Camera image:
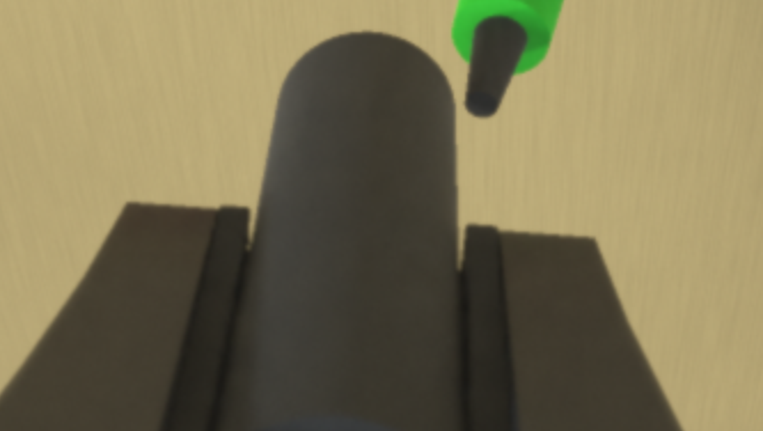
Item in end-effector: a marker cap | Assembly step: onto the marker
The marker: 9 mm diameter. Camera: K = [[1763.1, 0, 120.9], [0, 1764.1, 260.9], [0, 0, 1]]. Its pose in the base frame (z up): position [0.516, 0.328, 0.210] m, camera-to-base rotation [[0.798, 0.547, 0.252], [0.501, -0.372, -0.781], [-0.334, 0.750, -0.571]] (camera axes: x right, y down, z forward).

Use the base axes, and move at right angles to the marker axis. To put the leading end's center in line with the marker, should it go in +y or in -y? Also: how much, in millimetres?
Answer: +y, 4.5 mm
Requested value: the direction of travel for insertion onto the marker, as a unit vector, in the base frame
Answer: [0.03, -0.10, -0.99]
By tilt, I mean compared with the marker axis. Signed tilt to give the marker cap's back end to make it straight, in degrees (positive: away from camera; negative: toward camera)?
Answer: +18°
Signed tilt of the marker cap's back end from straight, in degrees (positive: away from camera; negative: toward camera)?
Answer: -18°
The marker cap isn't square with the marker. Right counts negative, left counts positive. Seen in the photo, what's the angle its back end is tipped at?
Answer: -7°
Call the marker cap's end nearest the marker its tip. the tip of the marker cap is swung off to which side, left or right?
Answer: left
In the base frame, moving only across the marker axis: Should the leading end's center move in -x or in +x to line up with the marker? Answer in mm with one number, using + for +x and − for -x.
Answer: 7.2
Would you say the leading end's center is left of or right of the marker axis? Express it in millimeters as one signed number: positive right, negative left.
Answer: -8.5
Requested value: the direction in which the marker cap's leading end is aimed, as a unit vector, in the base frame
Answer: [0.08, -0.42, -0.90]
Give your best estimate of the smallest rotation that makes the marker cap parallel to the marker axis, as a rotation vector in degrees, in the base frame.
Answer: [19, 3, 0]
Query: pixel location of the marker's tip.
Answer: [481, 105]
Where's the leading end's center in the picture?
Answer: [365, 113]
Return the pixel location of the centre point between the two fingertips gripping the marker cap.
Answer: [353, 258]
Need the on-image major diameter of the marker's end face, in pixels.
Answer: 34 px
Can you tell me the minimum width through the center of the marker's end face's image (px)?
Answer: 26 px
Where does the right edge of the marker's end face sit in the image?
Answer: [497, 109]
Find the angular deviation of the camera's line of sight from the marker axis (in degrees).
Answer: 41°
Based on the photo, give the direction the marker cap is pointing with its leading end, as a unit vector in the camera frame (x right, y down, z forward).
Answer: [0.15, -0.48, 0.86]
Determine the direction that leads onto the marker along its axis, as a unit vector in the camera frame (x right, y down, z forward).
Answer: [0.31, -0.69, 0.65]
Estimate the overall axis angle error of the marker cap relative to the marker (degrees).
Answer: 20°
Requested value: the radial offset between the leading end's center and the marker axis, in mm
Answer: 8.5 mm
